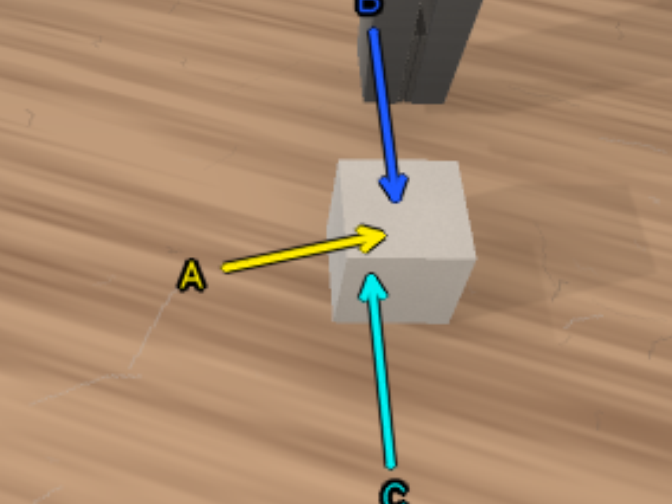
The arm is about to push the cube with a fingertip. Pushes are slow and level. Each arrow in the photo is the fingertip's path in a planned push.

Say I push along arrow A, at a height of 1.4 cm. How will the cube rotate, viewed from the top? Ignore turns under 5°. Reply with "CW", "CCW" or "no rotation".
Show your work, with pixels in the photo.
The push goes from (225, 267) to (380, 235).
In the photo, it goes mostly right.
The center of mass is at (394, 242). Projected to the push's height, it's at (396, 236).
The push's line passes through the center of mass.
Pushing right, through the center of mass, slides it with almost no turn.
Answer: no rotation
